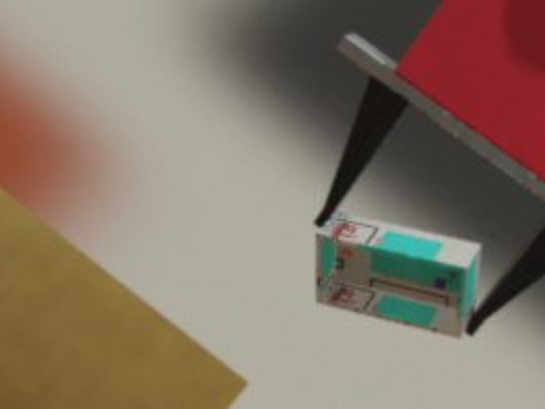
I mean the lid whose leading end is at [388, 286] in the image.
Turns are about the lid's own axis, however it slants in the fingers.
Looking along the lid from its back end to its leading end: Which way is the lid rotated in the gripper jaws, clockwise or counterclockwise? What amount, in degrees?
28° clockwise
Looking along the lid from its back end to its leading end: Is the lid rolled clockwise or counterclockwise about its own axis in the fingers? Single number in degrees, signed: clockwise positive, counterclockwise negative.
28
